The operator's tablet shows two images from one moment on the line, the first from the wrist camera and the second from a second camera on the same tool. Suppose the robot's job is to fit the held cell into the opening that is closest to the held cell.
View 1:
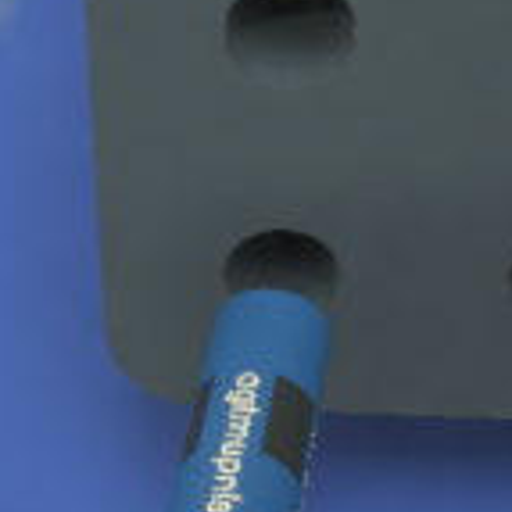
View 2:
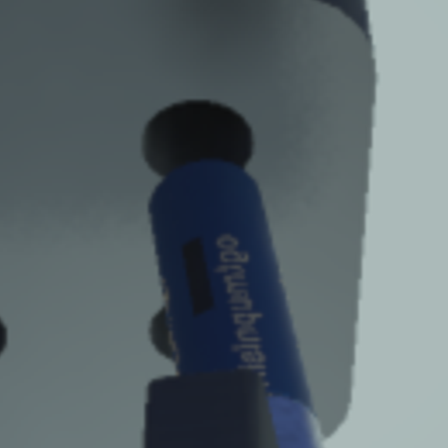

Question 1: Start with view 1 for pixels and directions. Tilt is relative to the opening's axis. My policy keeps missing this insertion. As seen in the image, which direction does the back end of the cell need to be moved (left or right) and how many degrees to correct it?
Right, 7.1 degrees

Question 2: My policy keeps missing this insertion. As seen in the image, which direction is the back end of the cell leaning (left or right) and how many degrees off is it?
Left, 7.1 degrees
